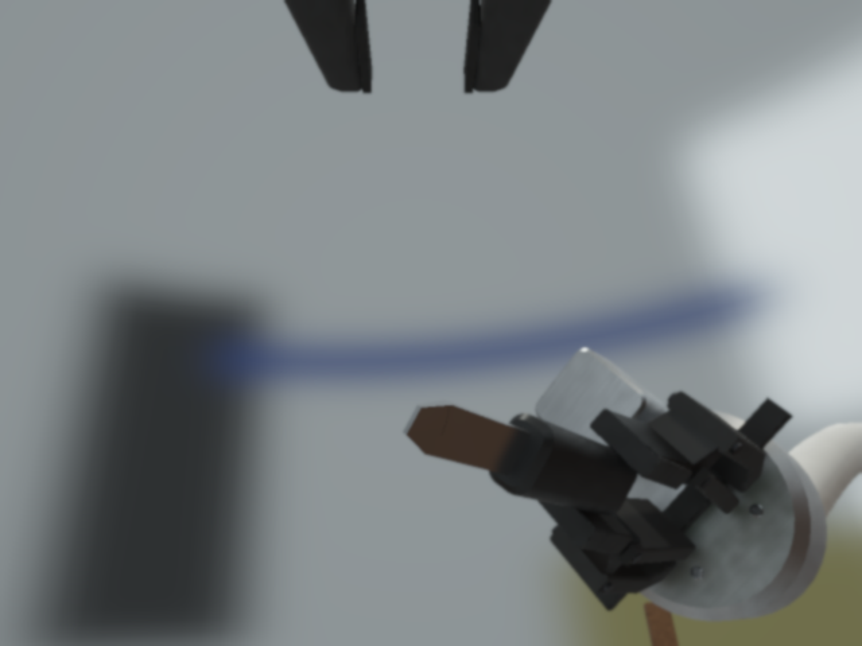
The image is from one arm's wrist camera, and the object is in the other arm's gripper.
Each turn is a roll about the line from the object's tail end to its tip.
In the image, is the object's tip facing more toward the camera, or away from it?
toward
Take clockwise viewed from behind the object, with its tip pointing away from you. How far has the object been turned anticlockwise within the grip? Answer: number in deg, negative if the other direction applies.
-13
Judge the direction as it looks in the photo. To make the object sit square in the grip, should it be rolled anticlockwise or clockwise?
clockwise
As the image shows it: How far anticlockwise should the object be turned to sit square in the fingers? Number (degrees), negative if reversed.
-13
